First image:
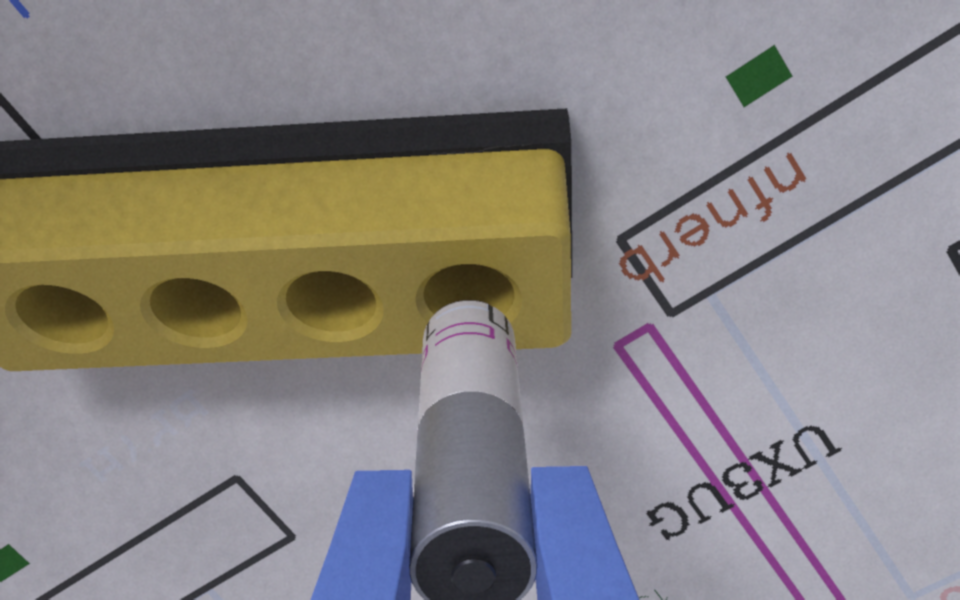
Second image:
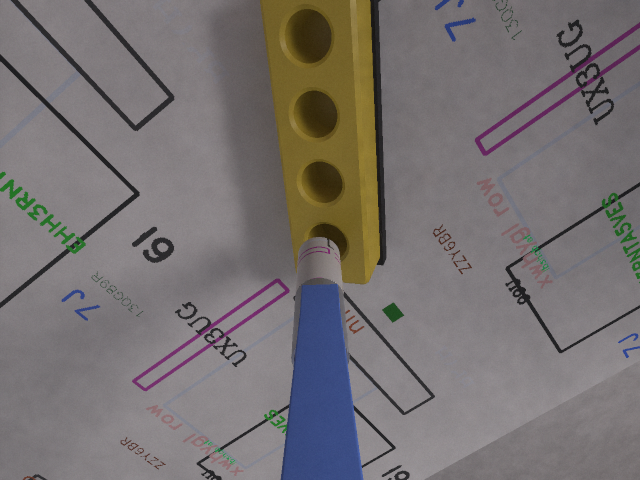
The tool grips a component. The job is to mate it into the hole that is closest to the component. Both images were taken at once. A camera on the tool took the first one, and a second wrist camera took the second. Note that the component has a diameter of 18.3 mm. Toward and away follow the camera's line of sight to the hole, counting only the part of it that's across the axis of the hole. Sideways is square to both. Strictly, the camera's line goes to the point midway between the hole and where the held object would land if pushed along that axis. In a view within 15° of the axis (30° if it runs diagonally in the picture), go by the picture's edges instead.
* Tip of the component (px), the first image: (468, 340)
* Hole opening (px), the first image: (468, 301)
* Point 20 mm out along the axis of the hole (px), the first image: (467, 377)
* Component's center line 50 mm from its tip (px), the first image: (472, 502)
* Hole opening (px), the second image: (326, 243)
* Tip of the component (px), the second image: (318, 254)
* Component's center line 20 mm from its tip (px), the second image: (319, 279)
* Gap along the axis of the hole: 10.6 mm
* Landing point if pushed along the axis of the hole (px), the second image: (326, 244)
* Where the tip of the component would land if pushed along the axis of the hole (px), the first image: (469, 301)
